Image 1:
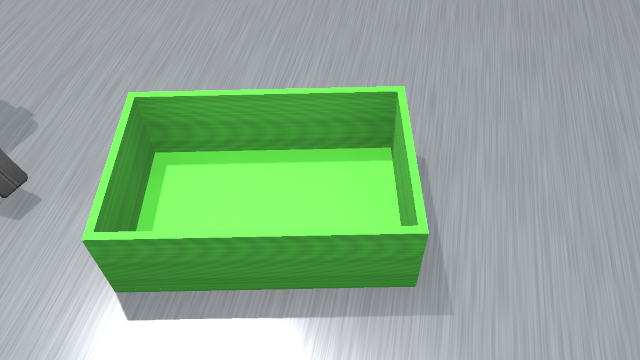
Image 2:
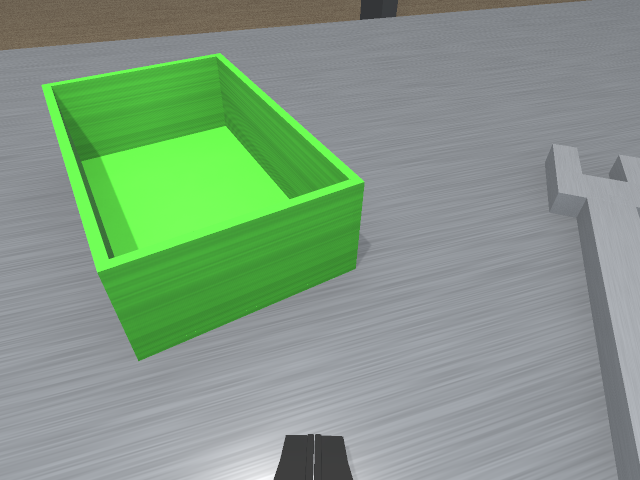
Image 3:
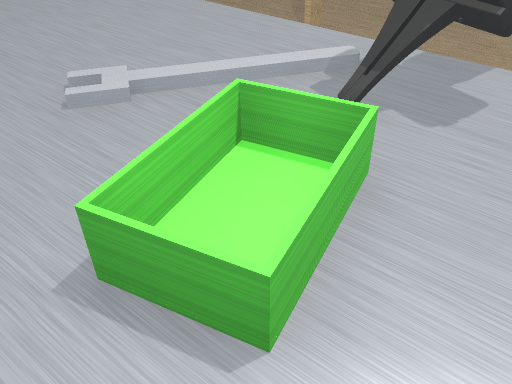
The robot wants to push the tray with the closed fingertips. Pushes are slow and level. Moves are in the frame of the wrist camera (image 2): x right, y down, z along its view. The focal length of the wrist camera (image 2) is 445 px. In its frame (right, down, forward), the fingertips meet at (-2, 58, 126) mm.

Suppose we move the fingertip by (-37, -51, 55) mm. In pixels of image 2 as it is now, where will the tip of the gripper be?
(224, 256)

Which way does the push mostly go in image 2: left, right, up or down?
up

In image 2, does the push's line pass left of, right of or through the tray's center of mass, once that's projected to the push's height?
Through it

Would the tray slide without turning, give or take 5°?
Yes.

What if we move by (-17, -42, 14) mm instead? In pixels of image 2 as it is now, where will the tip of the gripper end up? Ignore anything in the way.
(260, 289)

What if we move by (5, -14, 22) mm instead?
(331, 371)

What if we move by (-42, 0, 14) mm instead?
(180, 422)

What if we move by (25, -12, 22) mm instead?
(390, 376)
